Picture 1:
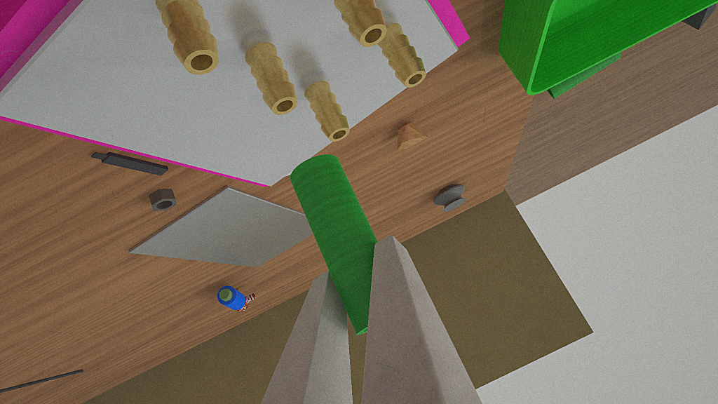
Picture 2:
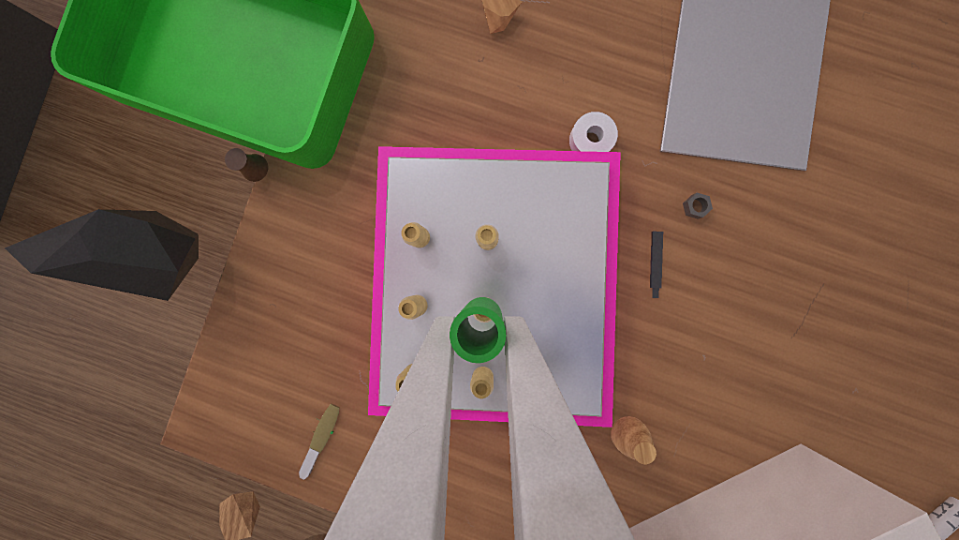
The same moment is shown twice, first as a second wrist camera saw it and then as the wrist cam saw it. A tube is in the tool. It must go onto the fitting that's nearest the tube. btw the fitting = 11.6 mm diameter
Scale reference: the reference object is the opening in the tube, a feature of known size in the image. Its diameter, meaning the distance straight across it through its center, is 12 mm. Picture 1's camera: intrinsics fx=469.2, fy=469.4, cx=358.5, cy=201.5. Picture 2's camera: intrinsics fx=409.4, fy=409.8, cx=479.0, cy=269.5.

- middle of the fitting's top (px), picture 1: x=284, y=106
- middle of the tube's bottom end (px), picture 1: x=314, y=169
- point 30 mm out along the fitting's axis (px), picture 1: x=319, y=180
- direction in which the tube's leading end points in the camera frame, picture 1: [-0.41, -0.85, 0.34]
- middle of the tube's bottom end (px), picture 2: x=482, y=316
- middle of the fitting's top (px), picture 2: x=484, y=311
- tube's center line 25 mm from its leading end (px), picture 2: x=480, y=323
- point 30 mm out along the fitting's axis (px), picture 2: x=481, y=318
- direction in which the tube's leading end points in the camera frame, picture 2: [0.03, 0.01, 1.00]
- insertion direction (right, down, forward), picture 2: [0.04, 0.02, 1.00]
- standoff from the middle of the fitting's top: 25.6 mm
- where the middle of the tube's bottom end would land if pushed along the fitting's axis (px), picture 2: x=484, y=311
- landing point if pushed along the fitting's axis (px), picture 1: x=285, y=106
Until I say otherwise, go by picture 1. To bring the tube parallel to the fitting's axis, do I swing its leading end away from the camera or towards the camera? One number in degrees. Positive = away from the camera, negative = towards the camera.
0
